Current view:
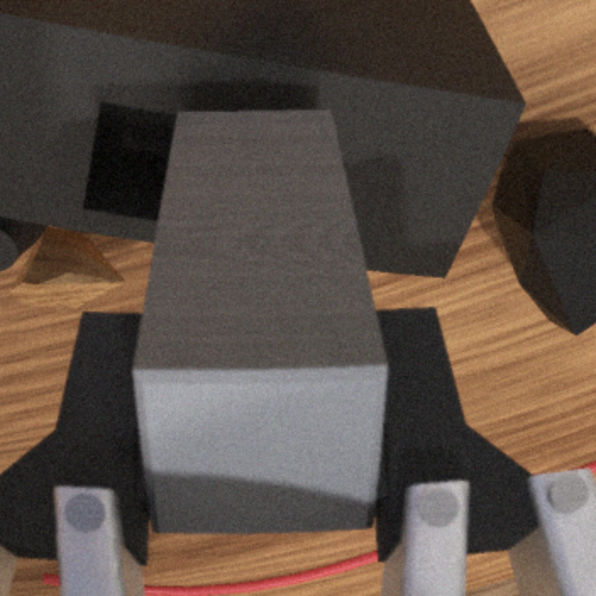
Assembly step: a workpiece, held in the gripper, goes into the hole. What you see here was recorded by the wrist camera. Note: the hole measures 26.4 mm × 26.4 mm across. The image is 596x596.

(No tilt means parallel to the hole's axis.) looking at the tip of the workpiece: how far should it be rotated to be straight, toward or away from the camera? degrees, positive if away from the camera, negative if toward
-12°
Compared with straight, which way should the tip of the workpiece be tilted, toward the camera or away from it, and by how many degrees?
Toward the camera, 12°
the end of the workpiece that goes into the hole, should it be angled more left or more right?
left
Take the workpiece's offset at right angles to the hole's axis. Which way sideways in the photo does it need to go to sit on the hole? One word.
left
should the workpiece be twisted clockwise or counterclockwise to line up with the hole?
clockwise
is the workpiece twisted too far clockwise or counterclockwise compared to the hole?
counterclockwise
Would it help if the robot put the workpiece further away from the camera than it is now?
Yes
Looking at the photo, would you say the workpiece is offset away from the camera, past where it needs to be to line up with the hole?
No
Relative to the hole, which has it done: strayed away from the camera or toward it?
toward
